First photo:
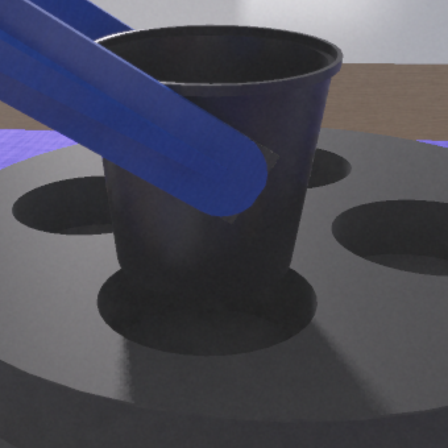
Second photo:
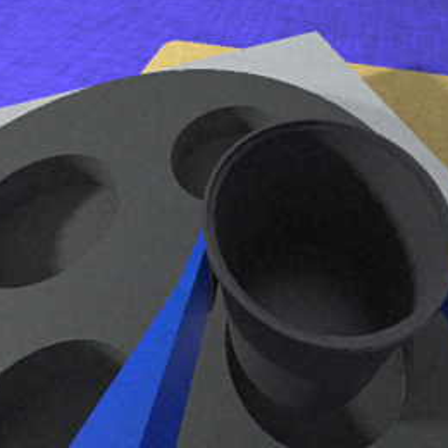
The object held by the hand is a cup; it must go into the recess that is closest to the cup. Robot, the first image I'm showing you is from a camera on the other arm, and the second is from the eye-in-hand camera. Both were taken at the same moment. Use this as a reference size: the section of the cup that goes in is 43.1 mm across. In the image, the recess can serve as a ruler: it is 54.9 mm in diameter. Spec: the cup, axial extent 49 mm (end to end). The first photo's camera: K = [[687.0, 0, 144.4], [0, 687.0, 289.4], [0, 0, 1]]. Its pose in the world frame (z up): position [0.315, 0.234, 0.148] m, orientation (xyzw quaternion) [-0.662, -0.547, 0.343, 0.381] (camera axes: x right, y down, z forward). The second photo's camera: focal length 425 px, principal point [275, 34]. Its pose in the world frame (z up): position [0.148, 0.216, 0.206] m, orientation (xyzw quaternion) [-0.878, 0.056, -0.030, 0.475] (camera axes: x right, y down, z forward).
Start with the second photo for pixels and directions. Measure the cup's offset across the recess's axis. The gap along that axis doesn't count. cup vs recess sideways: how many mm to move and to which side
3.8 mm, right
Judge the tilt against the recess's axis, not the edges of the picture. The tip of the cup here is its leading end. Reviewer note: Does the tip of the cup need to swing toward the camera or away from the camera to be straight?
The tip needs to swing 2° away from the camera.
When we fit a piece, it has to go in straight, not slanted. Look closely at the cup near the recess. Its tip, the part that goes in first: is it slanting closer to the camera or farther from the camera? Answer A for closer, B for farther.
A
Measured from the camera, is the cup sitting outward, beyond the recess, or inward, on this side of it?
Inward
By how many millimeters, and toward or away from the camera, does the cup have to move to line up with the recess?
0.8 mm away from the camera.
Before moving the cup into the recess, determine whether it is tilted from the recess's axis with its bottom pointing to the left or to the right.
left
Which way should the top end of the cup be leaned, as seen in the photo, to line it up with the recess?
Left
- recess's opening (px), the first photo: [205, 295]
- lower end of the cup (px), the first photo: [203, 253]
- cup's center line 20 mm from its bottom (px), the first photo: [205, 178]
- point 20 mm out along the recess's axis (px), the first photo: [206, 221]
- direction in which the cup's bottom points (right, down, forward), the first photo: [0.02, 0.85, 0.53]
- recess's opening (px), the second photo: [318, 329]
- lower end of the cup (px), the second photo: [306, 314]
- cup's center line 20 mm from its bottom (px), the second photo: [313, 275]
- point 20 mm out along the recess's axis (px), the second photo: [322, 295]
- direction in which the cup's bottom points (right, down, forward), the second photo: [-0.06, 0.84, 0.53]
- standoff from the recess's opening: 9.8 mm
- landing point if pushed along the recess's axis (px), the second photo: [304, 329]
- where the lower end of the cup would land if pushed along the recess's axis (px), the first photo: [203, 287]
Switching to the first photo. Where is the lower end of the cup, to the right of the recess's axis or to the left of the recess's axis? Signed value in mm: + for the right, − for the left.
-0.6
